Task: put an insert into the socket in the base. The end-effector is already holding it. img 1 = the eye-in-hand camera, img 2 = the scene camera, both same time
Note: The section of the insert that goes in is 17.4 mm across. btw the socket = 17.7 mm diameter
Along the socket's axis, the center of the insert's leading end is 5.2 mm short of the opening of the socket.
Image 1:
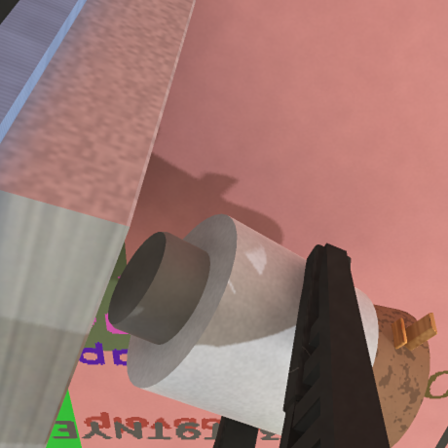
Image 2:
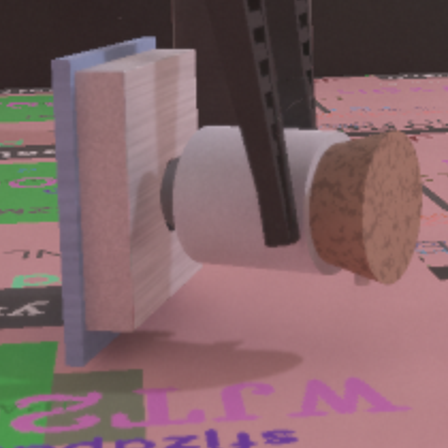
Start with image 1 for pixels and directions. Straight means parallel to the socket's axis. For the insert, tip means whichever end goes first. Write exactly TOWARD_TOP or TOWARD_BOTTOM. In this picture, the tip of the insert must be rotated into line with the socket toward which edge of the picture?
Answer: TOWARD_BOTTOM
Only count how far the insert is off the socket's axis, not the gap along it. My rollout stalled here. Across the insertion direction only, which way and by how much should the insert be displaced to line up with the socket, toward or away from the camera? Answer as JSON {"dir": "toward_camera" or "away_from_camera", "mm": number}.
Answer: {"dir": "toward_camera", "mm": 8}
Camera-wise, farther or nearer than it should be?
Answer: Farther
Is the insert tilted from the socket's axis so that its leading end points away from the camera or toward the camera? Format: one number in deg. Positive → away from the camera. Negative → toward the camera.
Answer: -12.4
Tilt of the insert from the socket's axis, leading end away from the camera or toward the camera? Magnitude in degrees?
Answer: toward, 12.4°
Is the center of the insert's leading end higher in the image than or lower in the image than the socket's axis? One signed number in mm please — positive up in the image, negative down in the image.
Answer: -12
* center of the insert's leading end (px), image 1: (136, 276)
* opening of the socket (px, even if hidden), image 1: (127, 196)
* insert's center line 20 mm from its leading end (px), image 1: (238, 322)
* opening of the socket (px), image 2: (172, 195)
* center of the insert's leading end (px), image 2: (178, 192)
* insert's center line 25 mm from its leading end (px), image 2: (273, 199)
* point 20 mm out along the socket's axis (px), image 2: (252, 195)
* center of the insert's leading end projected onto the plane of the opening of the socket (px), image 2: (156, 192)
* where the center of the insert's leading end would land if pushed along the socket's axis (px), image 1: (102, 268)
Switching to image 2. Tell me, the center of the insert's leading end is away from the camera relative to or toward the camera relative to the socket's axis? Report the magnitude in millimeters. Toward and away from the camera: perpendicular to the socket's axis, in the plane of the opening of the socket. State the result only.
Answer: toward, 14 mm
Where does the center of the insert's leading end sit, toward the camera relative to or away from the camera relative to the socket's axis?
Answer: toward
